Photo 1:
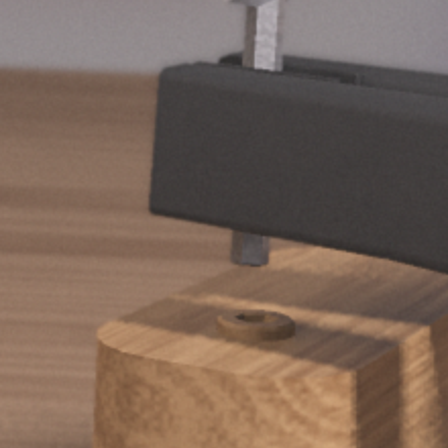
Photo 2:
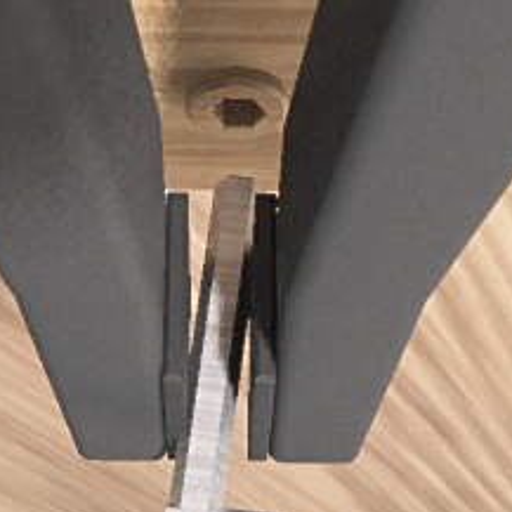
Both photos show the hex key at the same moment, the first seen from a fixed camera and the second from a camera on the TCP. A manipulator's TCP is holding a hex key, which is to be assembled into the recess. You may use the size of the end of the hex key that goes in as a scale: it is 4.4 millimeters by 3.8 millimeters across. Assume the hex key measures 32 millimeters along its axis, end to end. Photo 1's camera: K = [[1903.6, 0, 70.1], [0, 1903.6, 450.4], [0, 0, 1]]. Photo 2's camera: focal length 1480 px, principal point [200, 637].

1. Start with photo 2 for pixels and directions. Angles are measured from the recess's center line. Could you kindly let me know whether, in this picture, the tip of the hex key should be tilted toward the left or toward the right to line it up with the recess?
The tip should be tilted toward the left.
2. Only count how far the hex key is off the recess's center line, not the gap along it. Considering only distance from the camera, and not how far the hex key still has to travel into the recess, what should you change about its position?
Move it closer to the camera
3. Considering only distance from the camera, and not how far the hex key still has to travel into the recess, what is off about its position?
It is too far from the camera
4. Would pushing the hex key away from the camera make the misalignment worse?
Yes
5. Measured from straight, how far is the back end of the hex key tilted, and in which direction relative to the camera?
3°, away from the camera
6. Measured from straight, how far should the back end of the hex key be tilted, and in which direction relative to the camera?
3°, toward the camera
